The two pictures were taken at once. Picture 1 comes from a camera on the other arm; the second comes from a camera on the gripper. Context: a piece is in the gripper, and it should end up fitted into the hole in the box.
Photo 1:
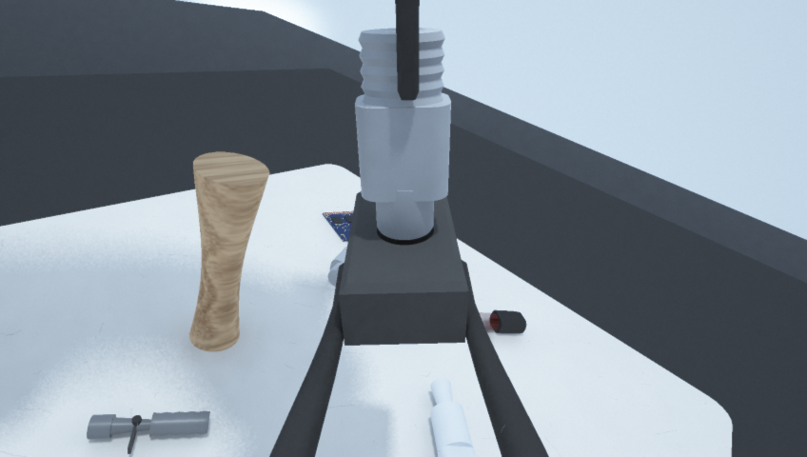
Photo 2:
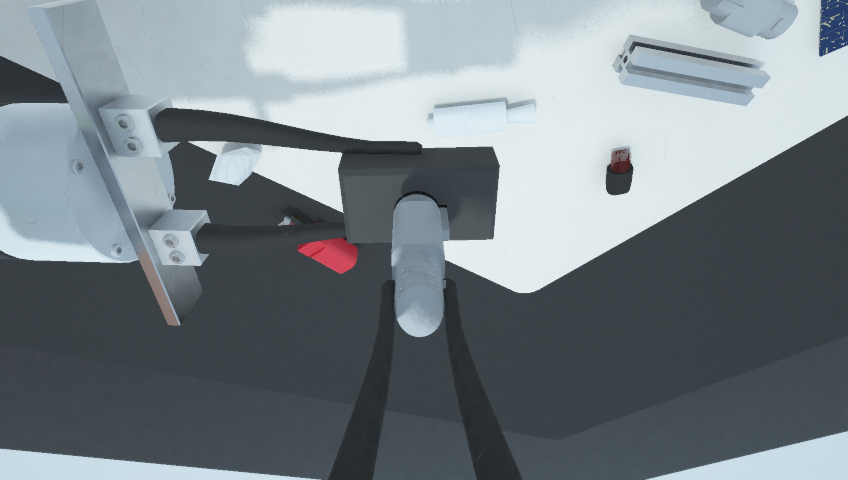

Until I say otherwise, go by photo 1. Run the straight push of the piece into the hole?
Yes. It's lined up and straight, so slide it straight in.
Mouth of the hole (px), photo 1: (405, 230)
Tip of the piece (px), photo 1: (405, 226)
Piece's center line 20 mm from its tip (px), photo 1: (403, 157)
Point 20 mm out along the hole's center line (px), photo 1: (404, 162)
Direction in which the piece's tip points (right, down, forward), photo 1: [0.02, 0.87, 0.50]
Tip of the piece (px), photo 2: (416, 213)
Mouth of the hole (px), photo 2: (416, 211)
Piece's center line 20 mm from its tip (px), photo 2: (417, 246)
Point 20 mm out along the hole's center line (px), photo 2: (417, 244)
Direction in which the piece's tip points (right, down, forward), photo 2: [-0.03, -0.57, 0.82]
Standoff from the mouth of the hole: 1 mm
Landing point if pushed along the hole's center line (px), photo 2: (416, 211)
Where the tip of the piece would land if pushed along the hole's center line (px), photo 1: (405, 230)
